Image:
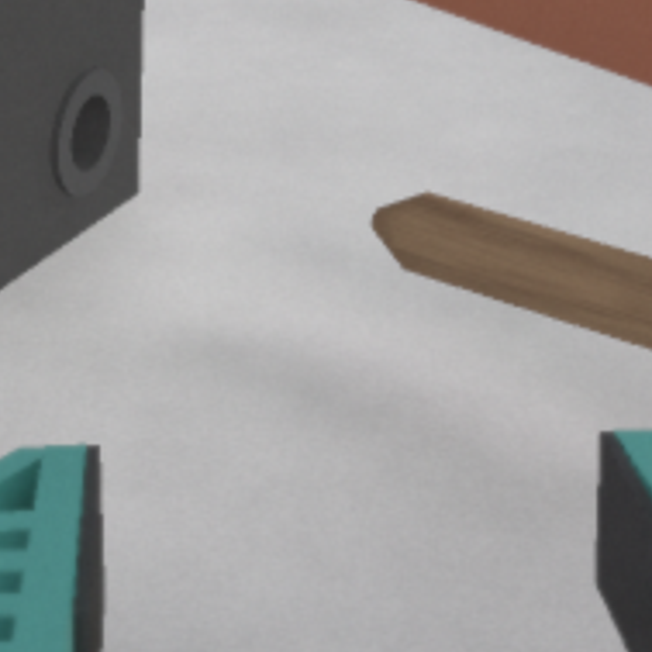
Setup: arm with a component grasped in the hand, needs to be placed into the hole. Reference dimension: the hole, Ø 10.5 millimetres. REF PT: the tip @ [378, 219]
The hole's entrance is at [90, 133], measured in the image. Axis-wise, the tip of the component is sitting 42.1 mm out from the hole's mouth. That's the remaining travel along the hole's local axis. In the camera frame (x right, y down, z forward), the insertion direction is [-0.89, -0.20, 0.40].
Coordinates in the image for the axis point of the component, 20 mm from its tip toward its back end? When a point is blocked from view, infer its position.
[518, 262]
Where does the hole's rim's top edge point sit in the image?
[99, 94]
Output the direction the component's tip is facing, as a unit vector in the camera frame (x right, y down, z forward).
[-0.77, -0.24, 0.59]
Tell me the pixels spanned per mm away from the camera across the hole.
3.5
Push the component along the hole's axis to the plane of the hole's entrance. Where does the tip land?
[82, 152]
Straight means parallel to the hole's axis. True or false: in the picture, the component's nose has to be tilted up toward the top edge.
False
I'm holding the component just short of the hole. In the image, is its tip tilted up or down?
Up
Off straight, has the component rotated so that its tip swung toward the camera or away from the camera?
Away from the camera
